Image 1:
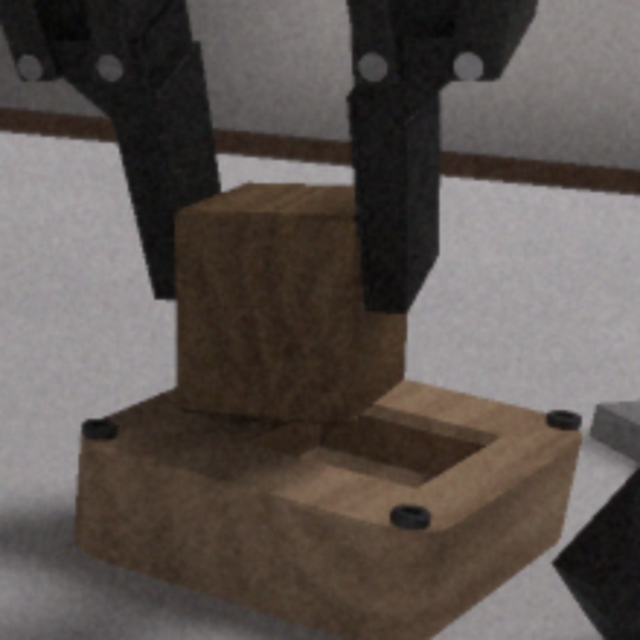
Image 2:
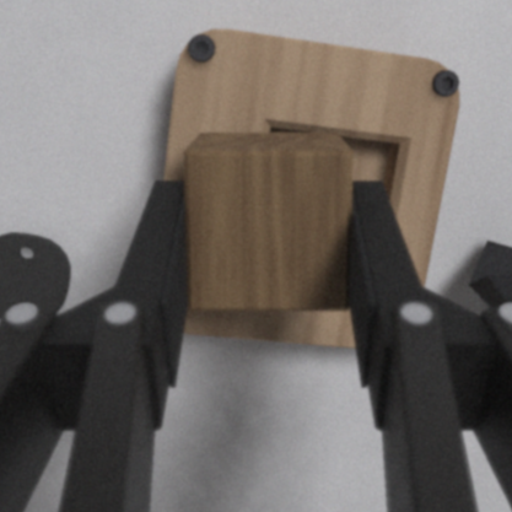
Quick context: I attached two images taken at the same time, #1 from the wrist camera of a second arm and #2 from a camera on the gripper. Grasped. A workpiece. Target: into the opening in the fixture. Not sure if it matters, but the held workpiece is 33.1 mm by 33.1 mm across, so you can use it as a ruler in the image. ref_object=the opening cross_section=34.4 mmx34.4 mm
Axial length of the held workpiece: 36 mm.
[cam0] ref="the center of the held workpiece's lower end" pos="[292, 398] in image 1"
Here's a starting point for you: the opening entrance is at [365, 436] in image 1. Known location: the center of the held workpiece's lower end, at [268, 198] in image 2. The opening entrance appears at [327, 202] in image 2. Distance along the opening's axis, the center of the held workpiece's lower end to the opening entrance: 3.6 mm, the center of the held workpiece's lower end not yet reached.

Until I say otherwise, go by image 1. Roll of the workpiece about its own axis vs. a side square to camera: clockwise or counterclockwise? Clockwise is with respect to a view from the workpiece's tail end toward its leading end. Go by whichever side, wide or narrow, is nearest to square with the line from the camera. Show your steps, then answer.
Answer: Across its leading end, its midline runs from [215, 391] to [372, 404]
Square to the camera, that would run from [209, 399] to [376, 397]
So it's rolled about 20° clockwise
=> clockwise
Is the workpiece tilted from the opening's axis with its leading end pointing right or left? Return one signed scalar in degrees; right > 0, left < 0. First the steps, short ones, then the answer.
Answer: Leading end at [292, 398]
30 mm back along its center line: [295, 233]
If it were straight, that would be at [313, 235]
The difference has a component of 18.1 px left
At about 5.58 px/mm, that's 18.1 / 5.58 = 3.2 mm
Its tail end leans asin(3.2 / 30) = 6° that way, so its leading end points right
=> 6
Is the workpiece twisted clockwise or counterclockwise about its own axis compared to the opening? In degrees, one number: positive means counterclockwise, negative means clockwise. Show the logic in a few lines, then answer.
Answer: Across its leading end, its midline runs from [215, 391] to [372, 404]
Matched to the opening, that would run from [220, 389] to [368, 407]
So it's rolled about 8° counterclockwise
=> 8
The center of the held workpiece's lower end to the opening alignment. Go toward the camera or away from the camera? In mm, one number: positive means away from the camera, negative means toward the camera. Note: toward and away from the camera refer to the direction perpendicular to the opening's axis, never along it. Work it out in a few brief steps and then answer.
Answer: Image 1: leading end at [292, 398], opening at [365, 436]
Image 2: leading end at [268, 198], opening at [327, 202]
Let g be the gap along the axis, d the offset away from image 1's camera, and s the offset to the right in image 1
s ≈ -14.4 mm
In image 1 it looks 5.4 mm out along the axis: 0.95 g + 0.31 d + 0.01 s = 5.4
In image 2 it looks -10.8 mm out along the axis: 0.29 g - 0.86 d + 0.42 s = -10.8
Solving: g = 3.6 mm, d = 6.8 mm
=> -6.8
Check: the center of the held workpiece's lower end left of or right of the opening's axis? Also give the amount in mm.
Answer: left, 14.4 mm
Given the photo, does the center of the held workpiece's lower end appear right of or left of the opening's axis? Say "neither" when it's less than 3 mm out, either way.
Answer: left
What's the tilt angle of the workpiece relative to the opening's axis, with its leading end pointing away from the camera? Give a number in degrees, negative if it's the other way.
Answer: -2
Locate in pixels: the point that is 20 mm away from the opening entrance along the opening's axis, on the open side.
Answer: [382, 329]
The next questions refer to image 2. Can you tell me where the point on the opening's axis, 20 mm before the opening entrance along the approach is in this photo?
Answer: [344, 220]
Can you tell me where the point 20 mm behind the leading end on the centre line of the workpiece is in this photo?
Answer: [268, 216]
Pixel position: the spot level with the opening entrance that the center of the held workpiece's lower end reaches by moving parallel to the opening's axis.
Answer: [266, 195]
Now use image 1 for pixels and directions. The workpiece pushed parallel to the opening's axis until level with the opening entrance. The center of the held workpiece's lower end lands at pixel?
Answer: [290, 416]
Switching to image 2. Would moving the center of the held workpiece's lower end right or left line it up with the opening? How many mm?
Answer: right, 15.7 mm
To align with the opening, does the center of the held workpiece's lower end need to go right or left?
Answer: right
